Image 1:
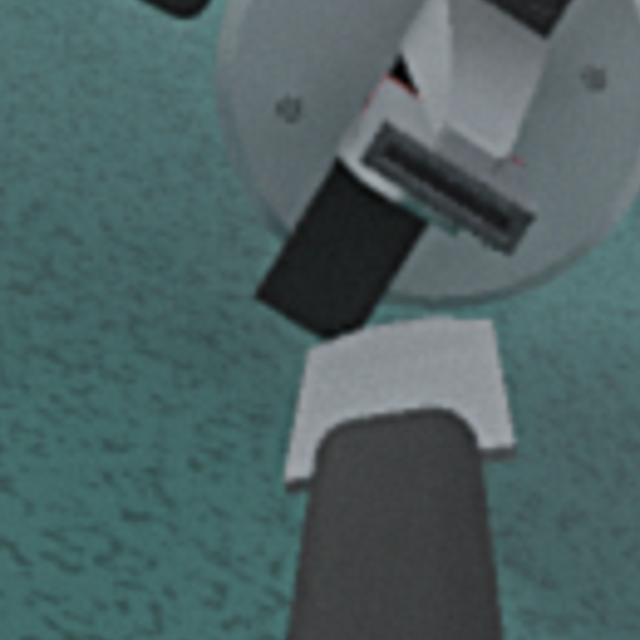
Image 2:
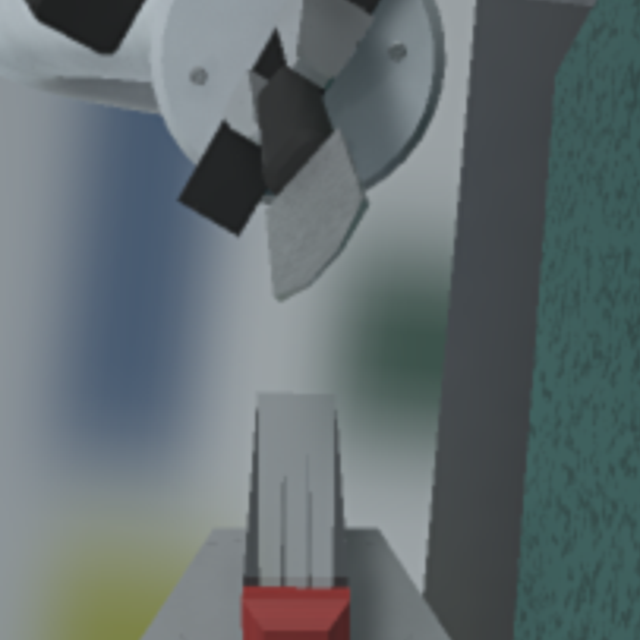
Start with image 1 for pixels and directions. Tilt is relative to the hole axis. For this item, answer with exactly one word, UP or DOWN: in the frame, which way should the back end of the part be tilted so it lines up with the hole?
DOWN
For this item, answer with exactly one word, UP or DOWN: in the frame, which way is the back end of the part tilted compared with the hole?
UP
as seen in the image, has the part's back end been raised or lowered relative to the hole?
it's been raised.
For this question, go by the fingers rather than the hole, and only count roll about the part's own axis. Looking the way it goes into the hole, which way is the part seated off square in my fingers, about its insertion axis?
Counterclockwise
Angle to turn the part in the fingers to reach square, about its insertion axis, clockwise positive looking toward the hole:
+11°
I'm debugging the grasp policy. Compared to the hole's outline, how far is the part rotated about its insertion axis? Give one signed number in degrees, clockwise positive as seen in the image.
-41°
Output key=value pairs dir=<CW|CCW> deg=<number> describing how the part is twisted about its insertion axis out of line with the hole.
dir=CCW deg=41
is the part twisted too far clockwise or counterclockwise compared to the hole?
counterclockwise
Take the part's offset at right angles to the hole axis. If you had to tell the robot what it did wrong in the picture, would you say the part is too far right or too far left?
I'd say it's too far left.
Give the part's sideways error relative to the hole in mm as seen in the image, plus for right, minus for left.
-6.7 mm
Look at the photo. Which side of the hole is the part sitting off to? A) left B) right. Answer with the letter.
A
